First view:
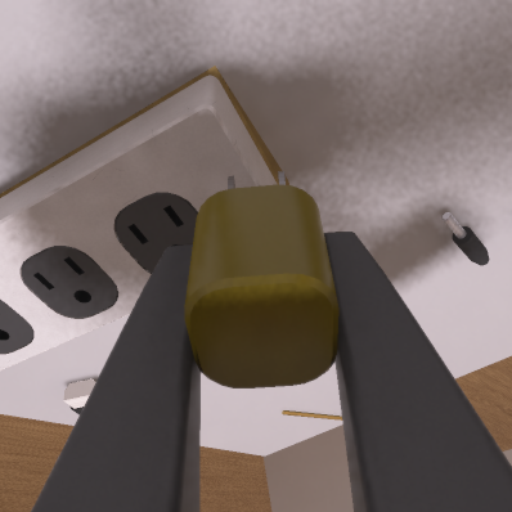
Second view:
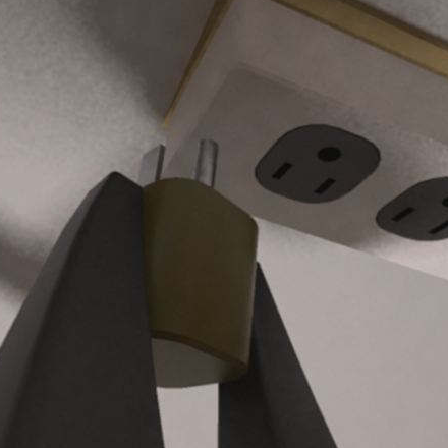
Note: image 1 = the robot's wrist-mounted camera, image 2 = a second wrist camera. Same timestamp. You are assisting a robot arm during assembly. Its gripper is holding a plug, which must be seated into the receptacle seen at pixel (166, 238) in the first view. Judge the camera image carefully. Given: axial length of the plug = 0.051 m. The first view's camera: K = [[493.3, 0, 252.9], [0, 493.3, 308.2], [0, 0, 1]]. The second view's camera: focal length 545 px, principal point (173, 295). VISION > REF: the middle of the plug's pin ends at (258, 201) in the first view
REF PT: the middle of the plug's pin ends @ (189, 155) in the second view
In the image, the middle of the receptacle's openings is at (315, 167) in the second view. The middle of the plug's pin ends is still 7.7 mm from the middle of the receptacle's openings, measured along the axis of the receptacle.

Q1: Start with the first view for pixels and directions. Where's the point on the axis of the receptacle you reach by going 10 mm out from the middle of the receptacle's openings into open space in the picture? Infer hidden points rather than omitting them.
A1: (161, 258)
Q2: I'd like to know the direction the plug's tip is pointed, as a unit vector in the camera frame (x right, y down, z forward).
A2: [-0.01, -0.68, 0.73]
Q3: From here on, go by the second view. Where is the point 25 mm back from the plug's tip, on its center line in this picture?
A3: (175, 249)
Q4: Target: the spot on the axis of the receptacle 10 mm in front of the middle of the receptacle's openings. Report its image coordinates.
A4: (314, 201)
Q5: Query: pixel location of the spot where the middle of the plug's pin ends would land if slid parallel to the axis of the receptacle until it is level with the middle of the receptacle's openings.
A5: (193, 128)
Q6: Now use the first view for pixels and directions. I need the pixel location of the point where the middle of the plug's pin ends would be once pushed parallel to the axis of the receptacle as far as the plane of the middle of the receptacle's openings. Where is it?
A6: (258, 187)
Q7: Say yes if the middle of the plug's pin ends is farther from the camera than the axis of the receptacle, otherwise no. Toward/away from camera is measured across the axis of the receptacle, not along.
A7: No
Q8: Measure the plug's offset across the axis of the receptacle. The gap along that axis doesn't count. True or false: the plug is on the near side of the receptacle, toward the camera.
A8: True
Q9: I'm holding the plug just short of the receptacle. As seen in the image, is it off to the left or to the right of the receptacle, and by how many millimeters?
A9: To the right, 24.8 mm
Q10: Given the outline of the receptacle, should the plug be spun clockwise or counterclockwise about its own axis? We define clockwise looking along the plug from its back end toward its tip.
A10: Counterclockwise
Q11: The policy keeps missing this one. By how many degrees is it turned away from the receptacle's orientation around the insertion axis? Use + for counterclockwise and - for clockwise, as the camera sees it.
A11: -23°
